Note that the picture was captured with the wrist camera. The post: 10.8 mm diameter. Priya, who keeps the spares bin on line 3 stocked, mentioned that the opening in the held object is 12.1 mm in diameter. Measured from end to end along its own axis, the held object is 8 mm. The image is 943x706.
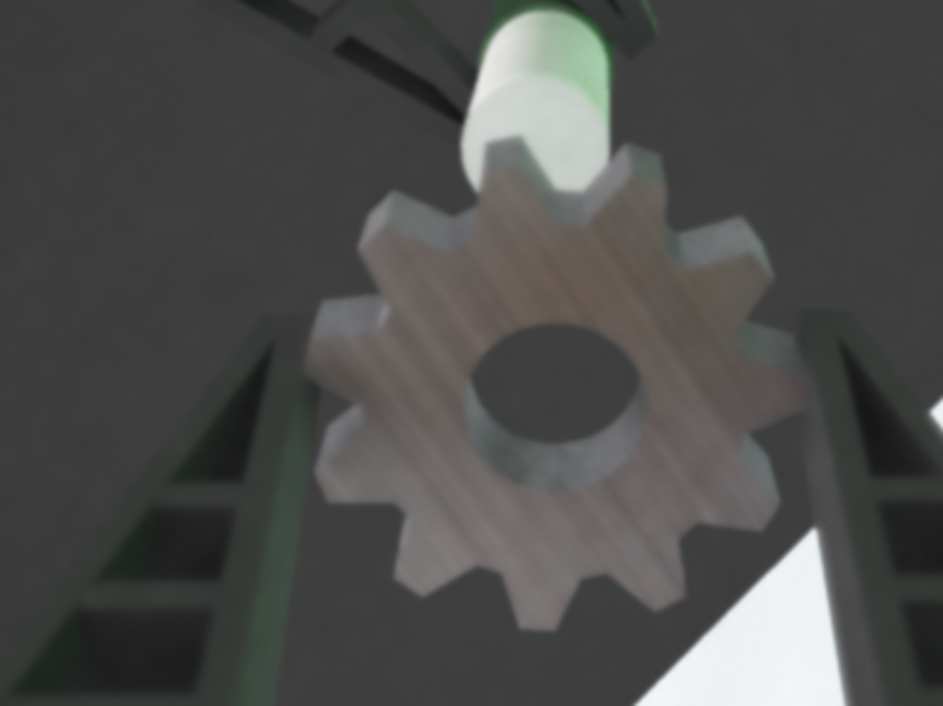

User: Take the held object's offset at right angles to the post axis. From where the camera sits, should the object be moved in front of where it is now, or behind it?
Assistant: in front
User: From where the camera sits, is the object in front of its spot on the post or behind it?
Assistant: behind
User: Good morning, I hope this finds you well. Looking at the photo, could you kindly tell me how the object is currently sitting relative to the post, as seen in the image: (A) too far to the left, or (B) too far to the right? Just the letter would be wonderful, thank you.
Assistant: B
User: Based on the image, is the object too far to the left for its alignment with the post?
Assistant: No
